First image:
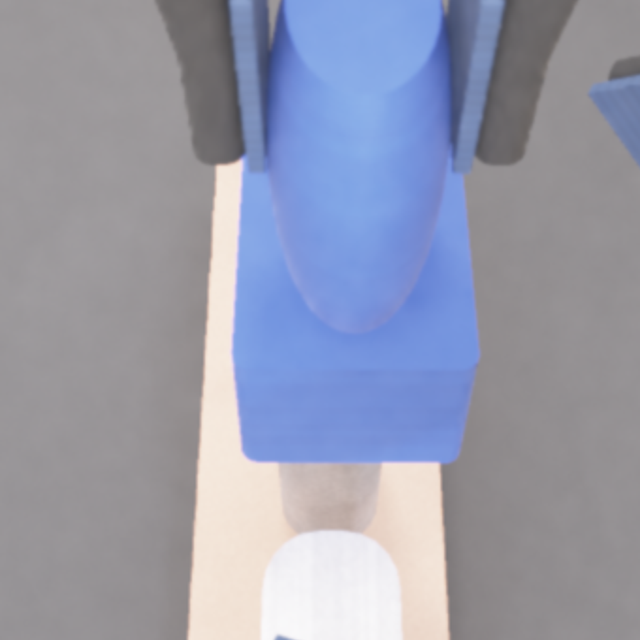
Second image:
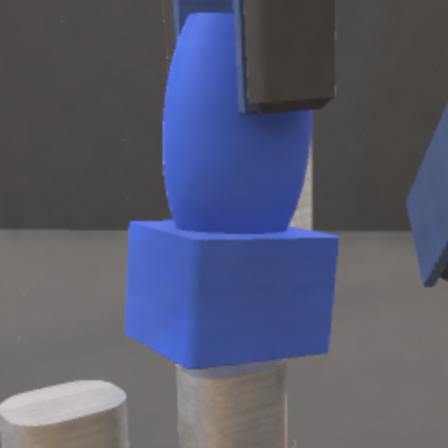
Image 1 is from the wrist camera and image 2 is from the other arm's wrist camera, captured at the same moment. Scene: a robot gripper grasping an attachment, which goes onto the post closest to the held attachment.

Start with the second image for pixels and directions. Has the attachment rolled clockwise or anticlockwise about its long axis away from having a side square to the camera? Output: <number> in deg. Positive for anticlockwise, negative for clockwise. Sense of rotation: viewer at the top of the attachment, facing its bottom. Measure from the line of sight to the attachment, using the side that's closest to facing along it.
35
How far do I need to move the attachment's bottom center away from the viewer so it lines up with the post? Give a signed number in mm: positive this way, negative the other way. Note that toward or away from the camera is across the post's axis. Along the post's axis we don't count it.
3.6
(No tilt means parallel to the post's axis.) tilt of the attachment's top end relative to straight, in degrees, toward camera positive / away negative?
-3°
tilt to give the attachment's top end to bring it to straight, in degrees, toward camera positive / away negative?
+3°
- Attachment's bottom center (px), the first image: (348, 346)
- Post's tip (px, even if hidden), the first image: (330, 341)
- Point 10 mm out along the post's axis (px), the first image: (331, 309)
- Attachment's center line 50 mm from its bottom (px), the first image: (359, 89)
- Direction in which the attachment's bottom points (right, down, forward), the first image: [-0.01, 0.64, 0.77]
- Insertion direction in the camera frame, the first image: [0.00, 0.56, 0.83]
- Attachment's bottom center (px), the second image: (224, 342)
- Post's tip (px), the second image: (231, 360)
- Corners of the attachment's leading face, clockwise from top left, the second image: (121, 332), (252, 321), (333, 353), (188, 371)
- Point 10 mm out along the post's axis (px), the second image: (230, 314)
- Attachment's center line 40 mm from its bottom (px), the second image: (238, 143)
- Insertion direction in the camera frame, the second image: [0.04, 0.97, 0.22]
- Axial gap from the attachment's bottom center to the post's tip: 5.2 mm
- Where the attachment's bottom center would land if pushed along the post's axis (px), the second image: (225, 367)
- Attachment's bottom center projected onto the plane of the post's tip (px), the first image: (348, 362)
